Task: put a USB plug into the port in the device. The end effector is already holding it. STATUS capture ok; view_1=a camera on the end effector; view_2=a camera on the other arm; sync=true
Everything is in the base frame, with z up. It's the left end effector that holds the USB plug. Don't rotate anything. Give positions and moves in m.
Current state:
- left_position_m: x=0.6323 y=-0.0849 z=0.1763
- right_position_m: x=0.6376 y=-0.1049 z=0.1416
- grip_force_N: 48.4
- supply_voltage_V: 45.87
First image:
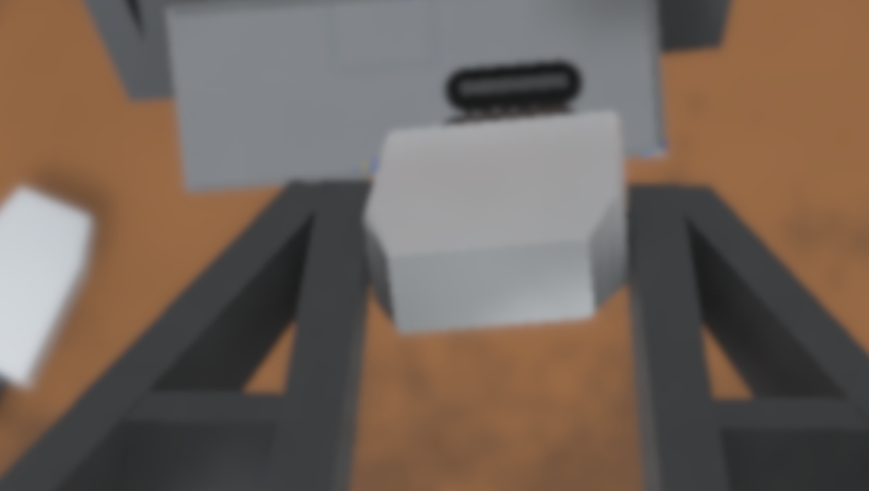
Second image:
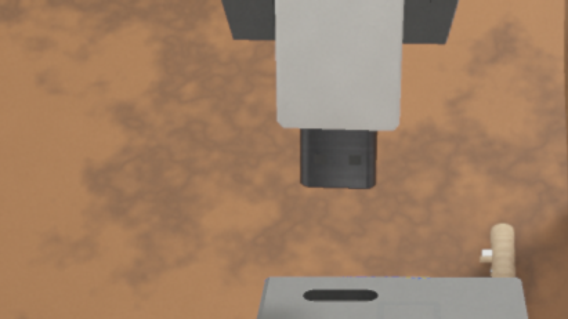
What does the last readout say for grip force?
48.4 N
